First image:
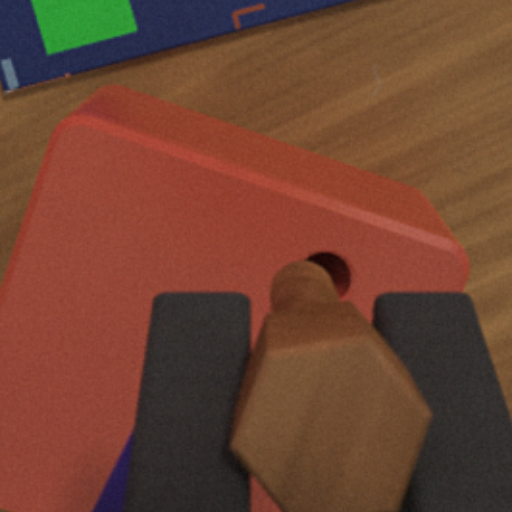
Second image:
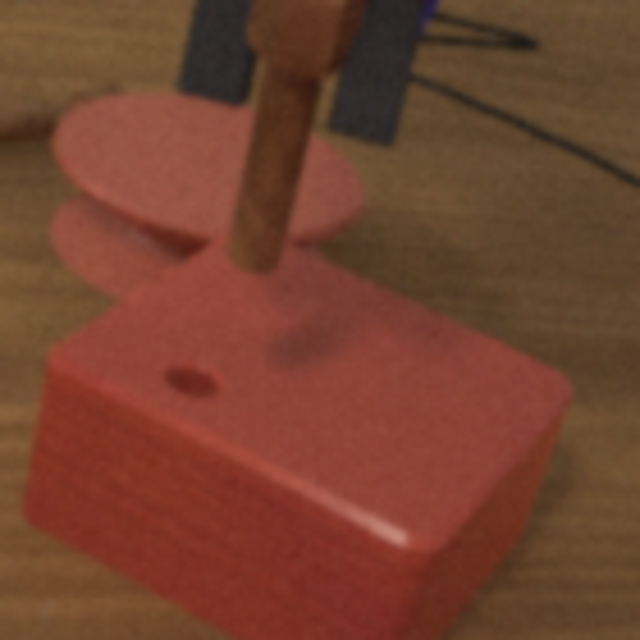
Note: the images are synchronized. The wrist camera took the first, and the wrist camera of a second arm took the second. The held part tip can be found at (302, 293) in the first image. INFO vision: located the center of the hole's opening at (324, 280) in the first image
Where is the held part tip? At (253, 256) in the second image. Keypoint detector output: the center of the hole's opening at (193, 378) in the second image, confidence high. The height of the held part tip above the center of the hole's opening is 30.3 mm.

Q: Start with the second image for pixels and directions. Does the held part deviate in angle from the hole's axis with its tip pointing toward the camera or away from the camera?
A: away

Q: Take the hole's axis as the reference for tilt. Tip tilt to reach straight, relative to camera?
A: 11° toward the camera.

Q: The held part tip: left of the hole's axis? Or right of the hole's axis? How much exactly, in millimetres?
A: right, 4.9 mm

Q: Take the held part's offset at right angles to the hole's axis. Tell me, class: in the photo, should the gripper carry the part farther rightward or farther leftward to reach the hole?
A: It should carry it farther leftward.

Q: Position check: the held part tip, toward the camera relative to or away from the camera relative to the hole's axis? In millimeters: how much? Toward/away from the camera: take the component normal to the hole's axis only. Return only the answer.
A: toward, 10.4 mm
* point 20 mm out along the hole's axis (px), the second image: (216, 275)
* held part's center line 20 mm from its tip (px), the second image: (276, 151)
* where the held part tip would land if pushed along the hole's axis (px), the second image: (215, 418)
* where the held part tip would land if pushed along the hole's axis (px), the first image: (291, 222)
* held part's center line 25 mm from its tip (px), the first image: (312, 342)
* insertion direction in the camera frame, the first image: [0.00, -0.13, 0.99]
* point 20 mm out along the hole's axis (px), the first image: (335, 331)
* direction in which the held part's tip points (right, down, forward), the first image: [0.01, 0.06, 1.00]
